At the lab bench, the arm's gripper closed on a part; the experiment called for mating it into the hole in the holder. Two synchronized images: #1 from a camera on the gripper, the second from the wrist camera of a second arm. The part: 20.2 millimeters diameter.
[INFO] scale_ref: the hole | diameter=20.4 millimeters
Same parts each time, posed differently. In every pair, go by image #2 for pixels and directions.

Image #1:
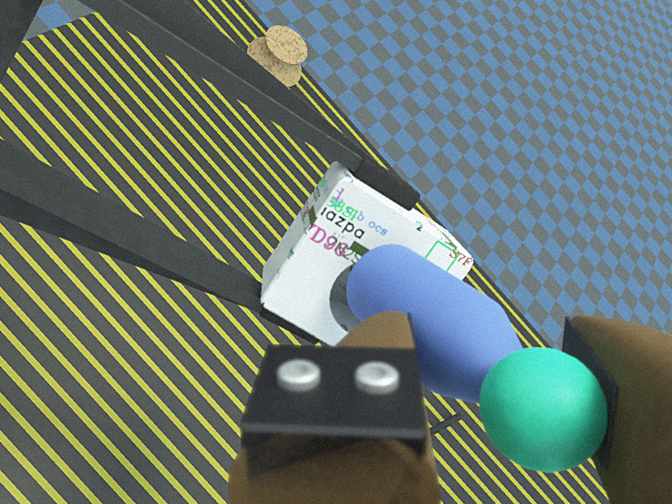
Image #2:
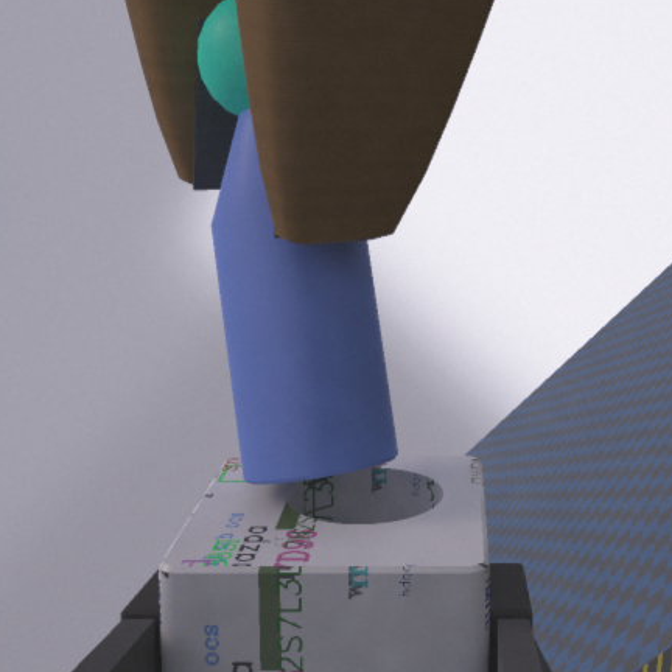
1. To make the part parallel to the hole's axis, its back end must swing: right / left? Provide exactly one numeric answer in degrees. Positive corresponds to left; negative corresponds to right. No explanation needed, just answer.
-7
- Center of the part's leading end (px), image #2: (322,469)
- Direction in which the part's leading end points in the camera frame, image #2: [0.15, 0.98, -0.11]

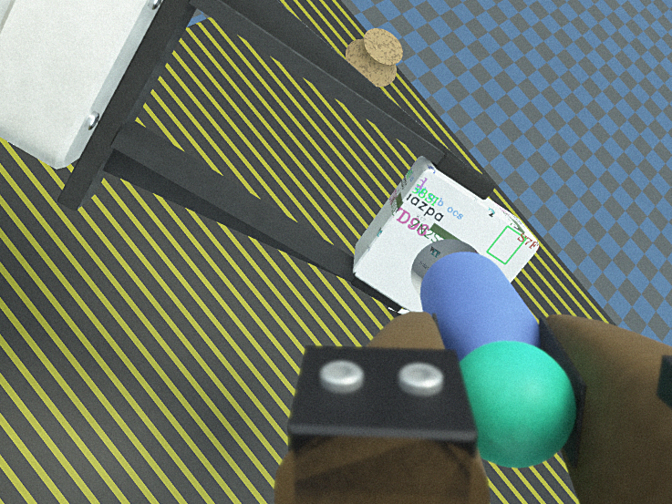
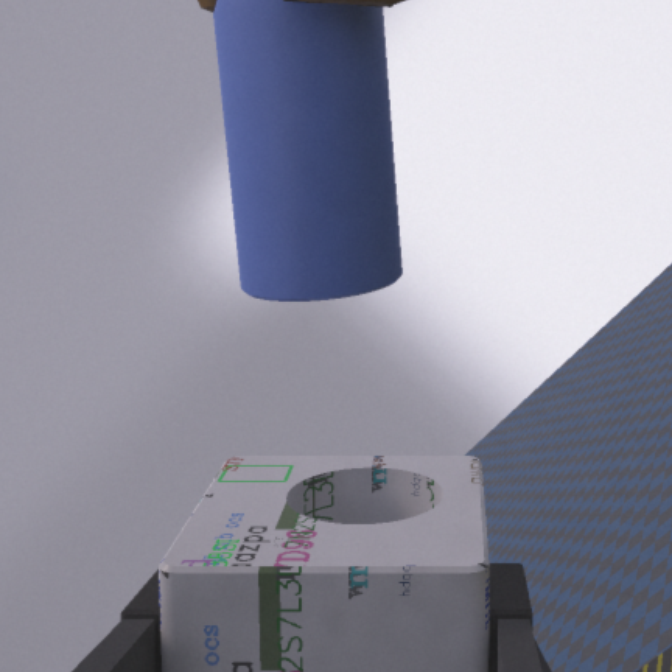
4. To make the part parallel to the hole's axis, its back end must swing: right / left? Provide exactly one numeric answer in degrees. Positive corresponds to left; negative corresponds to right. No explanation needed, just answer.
-4
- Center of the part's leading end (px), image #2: (322,282)
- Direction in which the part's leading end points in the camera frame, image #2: [0.06, 0.98, 0.17]

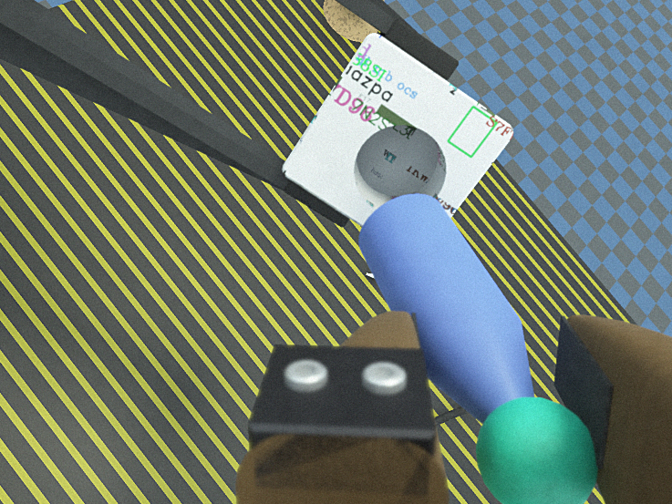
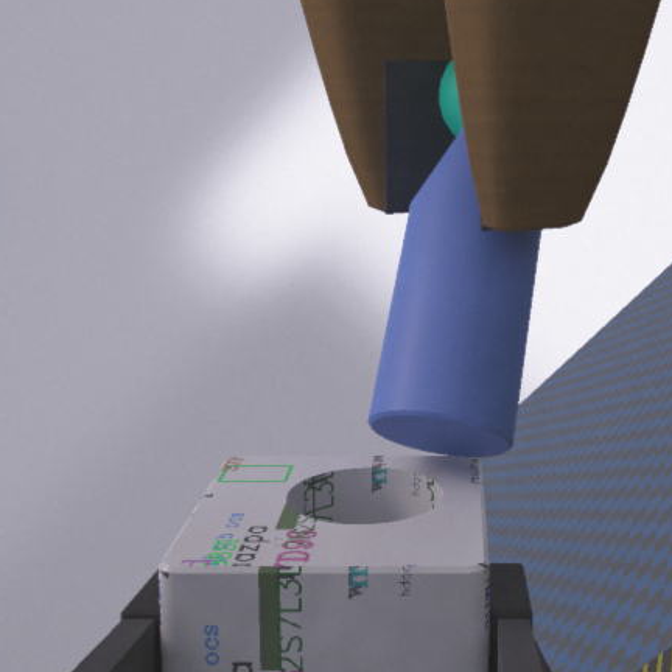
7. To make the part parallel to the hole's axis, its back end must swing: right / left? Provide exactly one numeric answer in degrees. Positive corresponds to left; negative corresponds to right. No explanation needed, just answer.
10
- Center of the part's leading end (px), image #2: (439,437)
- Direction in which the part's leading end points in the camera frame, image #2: [-0.15, 0.89, -0.43]

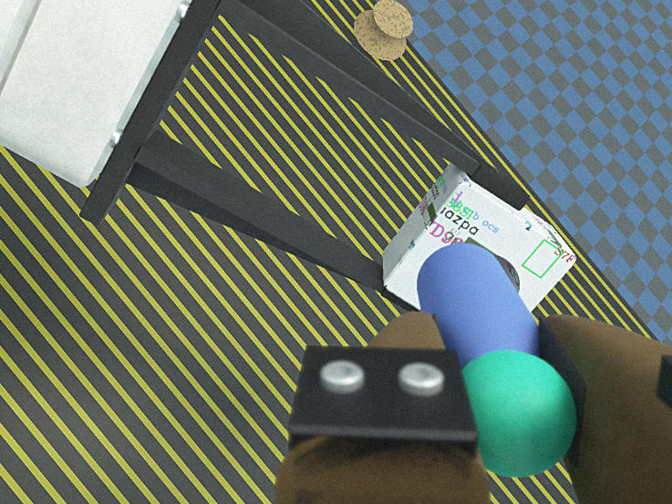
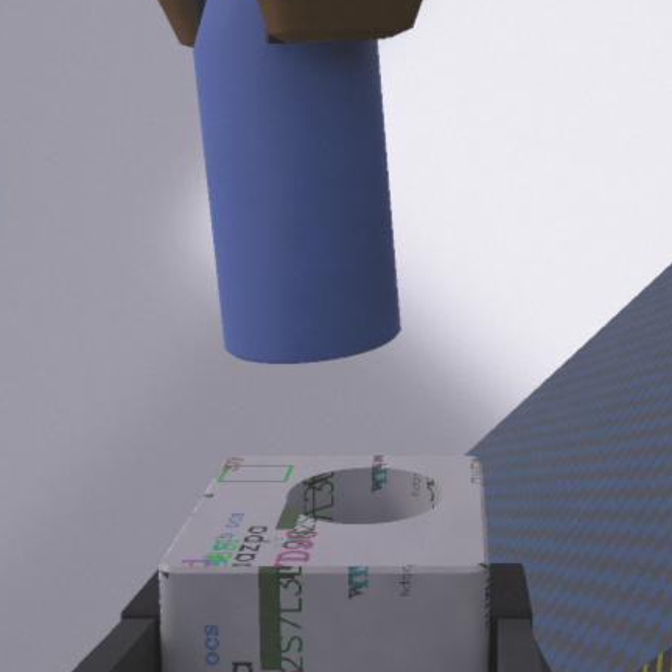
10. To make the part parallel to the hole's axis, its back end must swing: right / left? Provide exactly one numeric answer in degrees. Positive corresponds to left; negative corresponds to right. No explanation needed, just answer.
-4
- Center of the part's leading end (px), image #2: (313,339)
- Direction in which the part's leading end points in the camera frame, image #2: [0.07, 0.99, 0.16]

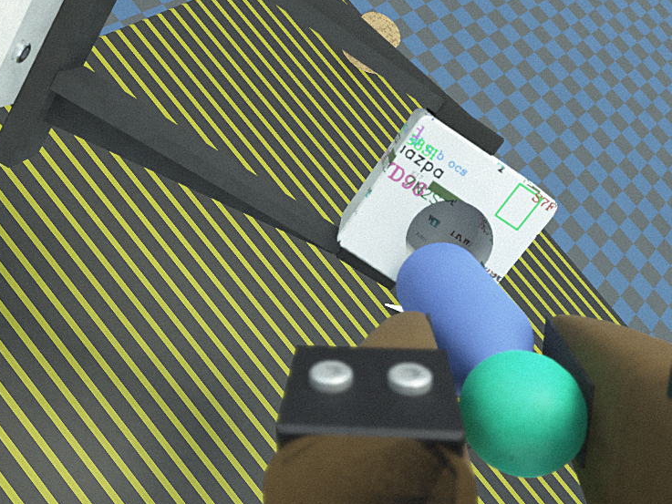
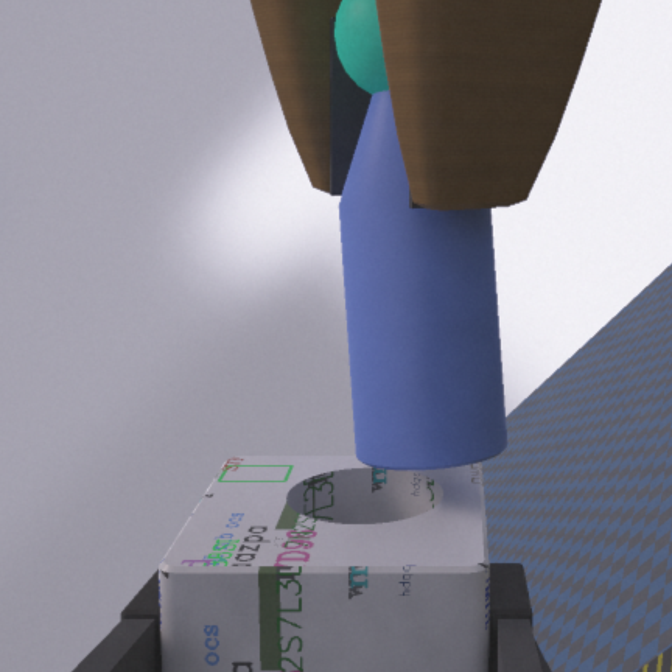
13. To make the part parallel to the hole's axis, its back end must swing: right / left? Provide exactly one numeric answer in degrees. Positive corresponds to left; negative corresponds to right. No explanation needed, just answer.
-4
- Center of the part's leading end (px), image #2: (432,452)
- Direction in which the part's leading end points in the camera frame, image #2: [0.07, 1.00, 0.01]

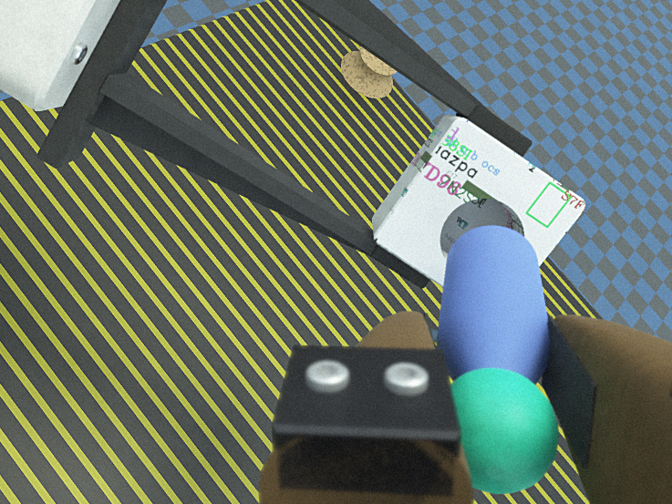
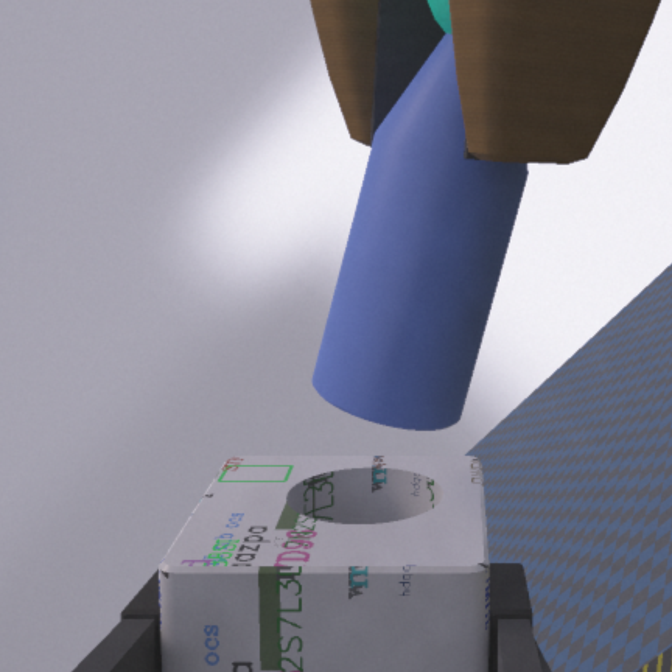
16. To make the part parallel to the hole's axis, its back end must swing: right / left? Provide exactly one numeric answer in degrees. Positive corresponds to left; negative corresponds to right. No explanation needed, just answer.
15
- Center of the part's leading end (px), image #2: (386,400)
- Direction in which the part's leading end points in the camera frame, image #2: [-0.26, 0.96, 0.14]
